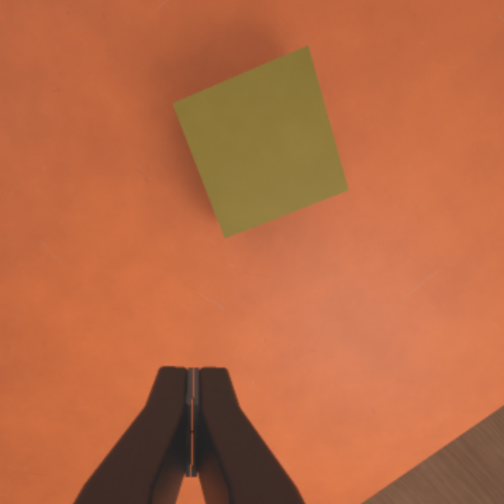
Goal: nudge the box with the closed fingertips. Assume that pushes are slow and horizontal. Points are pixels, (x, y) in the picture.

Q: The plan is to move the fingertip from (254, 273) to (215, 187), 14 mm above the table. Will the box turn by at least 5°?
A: Yes
